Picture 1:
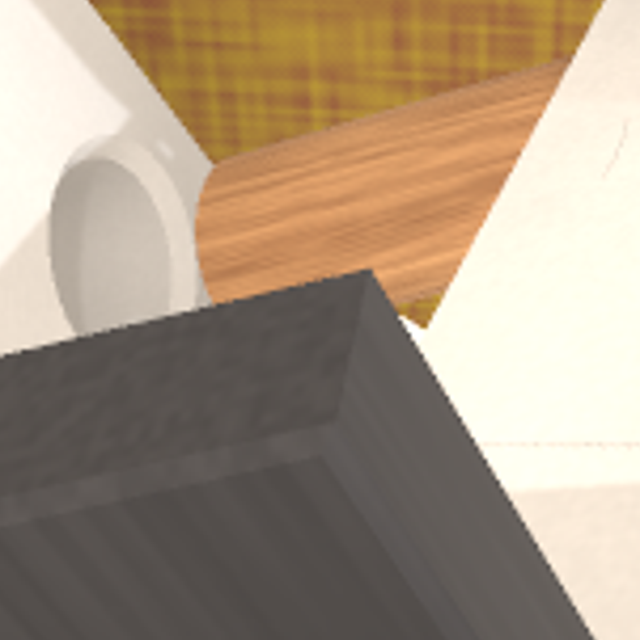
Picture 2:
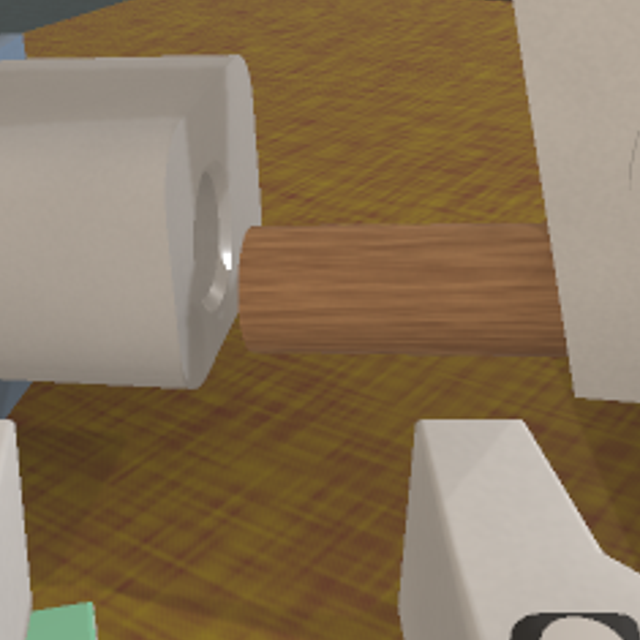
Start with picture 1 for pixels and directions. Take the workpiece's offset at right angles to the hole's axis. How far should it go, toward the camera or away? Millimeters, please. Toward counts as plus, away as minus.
+8 mm
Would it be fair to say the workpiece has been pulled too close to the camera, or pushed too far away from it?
pushed
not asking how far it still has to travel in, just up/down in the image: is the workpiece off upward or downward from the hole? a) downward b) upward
a
